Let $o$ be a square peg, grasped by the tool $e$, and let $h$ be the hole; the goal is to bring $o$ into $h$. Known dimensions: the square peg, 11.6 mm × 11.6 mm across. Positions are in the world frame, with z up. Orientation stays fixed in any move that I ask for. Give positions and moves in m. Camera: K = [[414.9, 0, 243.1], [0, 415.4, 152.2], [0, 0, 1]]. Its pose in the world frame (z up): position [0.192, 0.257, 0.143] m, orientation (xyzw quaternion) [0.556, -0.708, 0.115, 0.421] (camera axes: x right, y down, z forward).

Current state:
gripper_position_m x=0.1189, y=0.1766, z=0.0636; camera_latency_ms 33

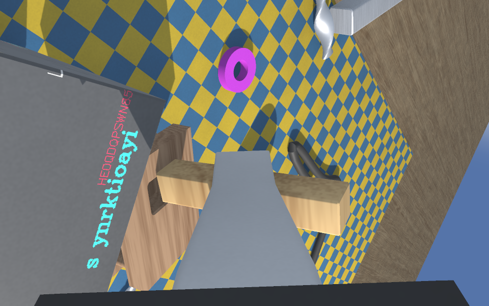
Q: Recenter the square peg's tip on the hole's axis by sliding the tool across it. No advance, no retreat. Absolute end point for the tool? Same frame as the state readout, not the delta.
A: x=0.1163, y=0.1801, z=0.0646

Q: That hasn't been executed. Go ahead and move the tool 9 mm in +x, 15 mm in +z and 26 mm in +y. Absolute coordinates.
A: x=0.1279, y=0.2026, z=0.0786
